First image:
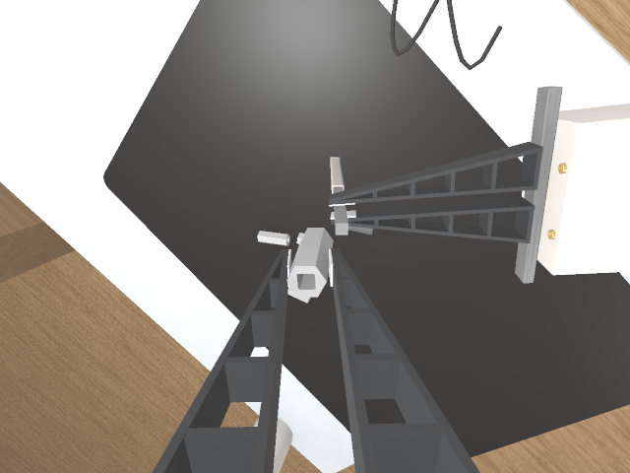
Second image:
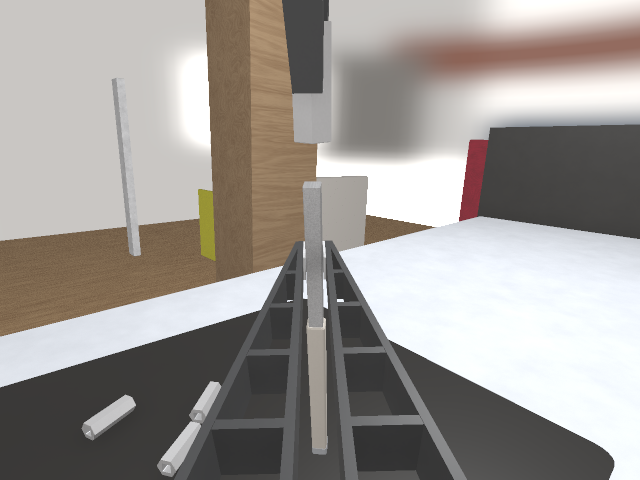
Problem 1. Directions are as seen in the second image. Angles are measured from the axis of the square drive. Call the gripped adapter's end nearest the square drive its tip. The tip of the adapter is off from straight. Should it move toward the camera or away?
away

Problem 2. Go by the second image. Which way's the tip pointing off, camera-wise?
Toward the camera.

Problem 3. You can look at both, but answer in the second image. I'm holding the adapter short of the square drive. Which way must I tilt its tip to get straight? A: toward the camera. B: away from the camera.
B

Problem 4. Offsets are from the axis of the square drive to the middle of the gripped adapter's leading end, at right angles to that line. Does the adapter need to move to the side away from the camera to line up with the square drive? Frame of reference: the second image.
No

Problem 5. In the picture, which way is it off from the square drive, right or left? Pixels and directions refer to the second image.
right
